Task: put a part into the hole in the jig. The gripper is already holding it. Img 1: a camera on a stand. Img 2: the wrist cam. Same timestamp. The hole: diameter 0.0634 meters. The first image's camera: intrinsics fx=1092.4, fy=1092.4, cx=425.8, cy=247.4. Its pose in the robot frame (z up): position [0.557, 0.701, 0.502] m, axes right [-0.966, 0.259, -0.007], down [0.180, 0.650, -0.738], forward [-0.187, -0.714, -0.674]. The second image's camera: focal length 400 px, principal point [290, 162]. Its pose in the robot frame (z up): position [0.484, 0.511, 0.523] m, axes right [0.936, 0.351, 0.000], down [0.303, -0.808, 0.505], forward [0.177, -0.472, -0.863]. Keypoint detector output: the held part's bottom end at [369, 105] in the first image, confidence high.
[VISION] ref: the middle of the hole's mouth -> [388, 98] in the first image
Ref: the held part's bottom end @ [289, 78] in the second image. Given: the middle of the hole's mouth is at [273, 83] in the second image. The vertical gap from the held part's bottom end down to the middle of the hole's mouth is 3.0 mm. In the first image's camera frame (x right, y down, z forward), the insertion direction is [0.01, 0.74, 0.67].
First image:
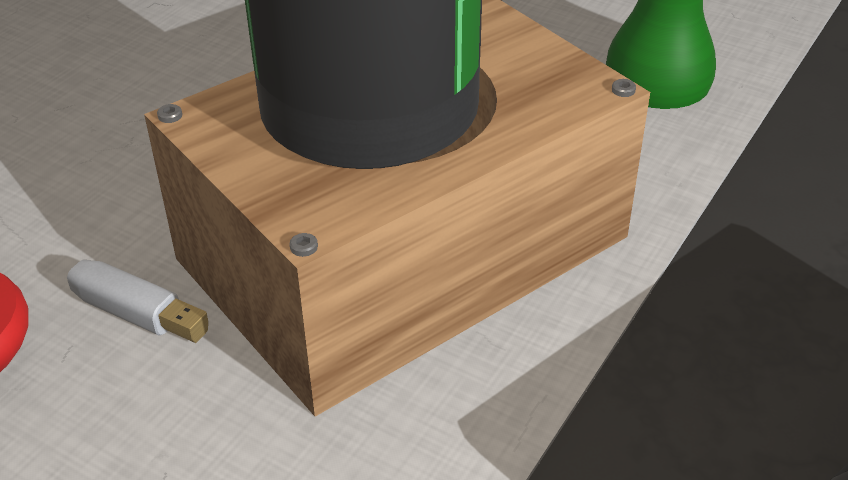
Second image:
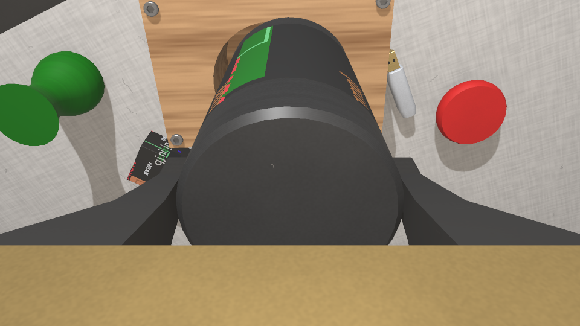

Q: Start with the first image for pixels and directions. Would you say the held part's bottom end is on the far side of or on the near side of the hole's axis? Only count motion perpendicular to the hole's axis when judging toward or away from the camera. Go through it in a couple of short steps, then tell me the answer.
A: The first image: leading end at [369, 105], hole at [388, 98]
The second image: leading end at [289, 78], hole at [273, 83]
Let g be the gap along the axis, d the offset away from the first image's camera, and s the offset to the right in the first image
s ≈ -5.6 mm
In the first image it looks -2.0 mm out along the axis: 0.82 g + 0.57 d + 0.01 s = -2.0
In the second image it looks -3.5 mm out along the axis: 0.33 g + 0.85 d - 0.4 s = -3.5
Solving: g = 3.2 mm, d = -8.0 mm
Answer: near side

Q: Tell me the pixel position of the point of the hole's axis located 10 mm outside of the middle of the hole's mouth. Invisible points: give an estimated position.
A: [387, 68]

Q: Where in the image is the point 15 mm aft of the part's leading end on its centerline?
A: [367, 60]

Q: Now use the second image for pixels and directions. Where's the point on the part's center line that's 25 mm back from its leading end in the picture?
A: [289, 95]

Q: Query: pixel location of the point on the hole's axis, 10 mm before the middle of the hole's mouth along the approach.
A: [272, 90]

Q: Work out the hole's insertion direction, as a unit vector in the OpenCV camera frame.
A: [0.00, -0.50, 0.86]

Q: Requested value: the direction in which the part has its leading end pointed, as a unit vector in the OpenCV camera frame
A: [0.00, -0.50, 0.86]

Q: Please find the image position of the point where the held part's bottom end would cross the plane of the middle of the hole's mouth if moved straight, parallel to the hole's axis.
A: [289, 76]

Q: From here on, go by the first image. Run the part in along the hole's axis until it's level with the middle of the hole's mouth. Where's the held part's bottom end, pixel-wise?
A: [370, 114]
